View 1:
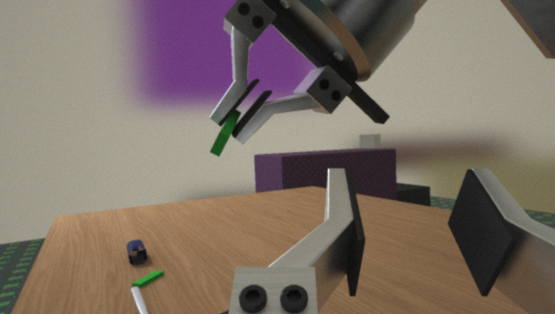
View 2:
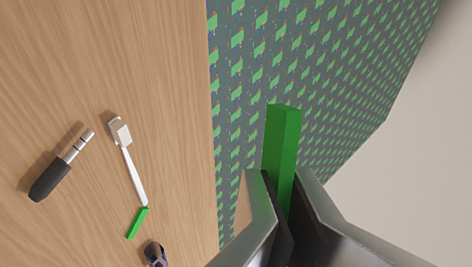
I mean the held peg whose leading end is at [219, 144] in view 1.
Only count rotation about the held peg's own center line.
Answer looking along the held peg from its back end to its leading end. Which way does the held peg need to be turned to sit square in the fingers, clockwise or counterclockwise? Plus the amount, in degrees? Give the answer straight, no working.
counterclockwise, 13°

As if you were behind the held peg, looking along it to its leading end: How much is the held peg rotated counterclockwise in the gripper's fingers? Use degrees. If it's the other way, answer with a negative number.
-13

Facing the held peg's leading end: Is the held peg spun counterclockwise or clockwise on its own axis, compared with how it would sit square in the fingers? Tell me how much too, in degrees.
counterclockwise, 13°

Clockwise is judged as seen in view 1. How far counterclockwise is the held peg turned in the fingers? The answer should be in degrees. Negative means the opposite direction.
13
